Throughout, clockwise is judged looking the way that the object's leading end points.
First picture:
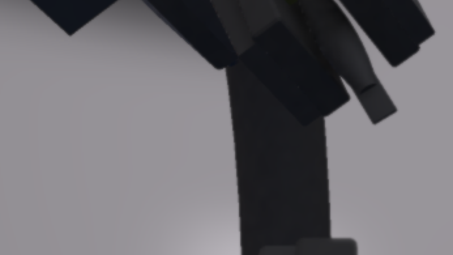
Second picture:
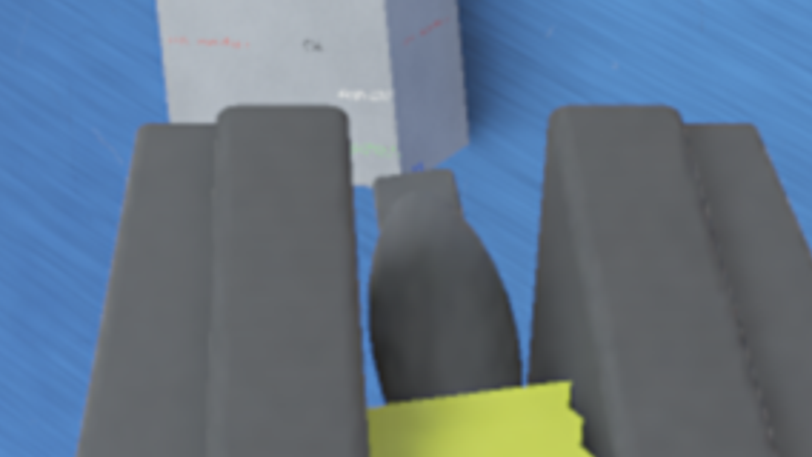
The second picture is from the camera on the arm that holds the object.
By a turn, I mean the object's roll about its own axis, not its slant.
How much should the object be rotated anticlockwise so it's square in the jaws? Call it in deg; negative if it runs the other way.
-8
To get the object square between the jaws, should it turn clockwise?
yes
